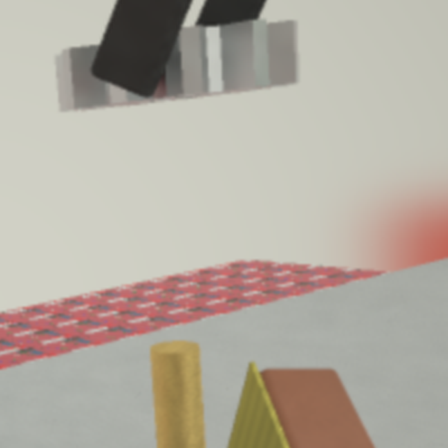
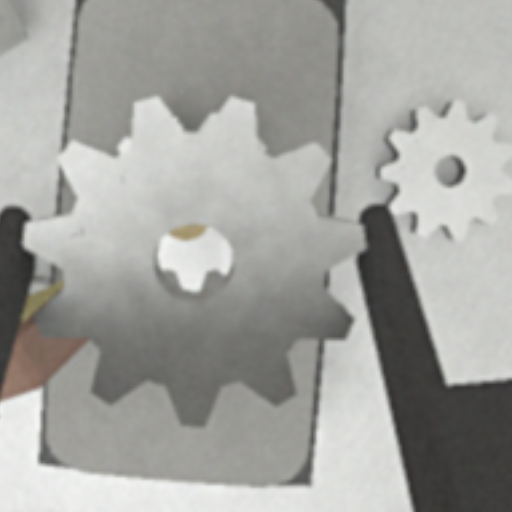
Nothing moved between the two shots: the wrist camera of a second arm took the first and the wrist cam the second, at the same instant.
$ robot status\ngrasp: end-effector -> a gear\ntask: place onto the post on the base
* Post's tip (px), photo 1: [174, 346]
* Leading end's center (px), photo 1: [175, 98]
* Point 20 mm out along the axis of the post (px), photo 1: [166, 230]
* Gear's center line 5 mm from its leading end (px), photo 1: [173, 66]
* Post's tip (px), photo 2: [185, 215]
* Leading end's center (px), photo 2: [195, 254]
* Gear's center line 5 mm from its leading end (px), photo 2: [194, 259]
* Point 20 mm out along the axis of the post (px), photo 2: [181, 224]
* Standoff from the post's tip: 41 mm
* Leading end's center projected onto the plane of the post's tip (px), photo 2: [200, 229]
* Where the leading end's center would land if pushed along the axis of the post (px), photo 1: [191, 343]

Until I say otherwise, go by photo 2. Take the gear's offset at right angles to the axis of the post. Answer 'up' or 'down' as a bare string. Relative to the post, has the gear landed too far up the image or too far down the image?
down

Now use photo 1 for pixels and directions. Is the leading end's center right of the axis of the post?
Yes

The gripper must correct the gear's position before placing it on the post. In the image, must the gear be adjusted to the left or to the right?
To the left
